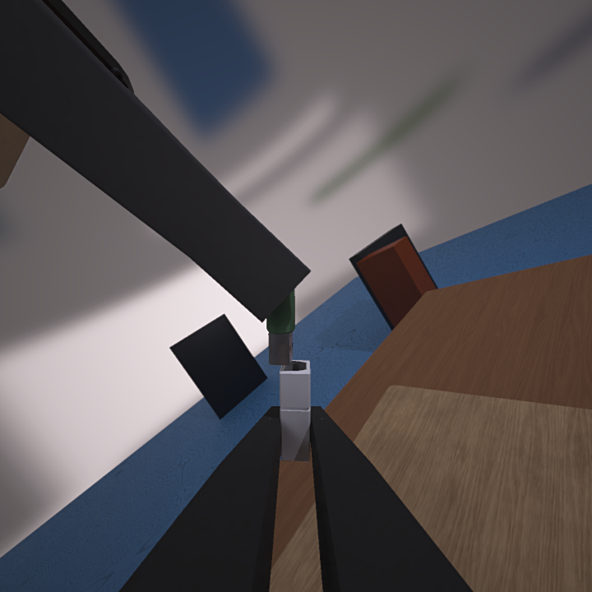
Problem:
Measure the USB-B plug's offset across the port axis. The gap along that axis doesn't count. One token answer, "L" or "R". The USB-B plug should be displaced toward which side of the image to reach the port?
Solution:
R
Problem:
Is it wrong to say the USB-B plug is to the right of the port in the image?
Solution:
Yes
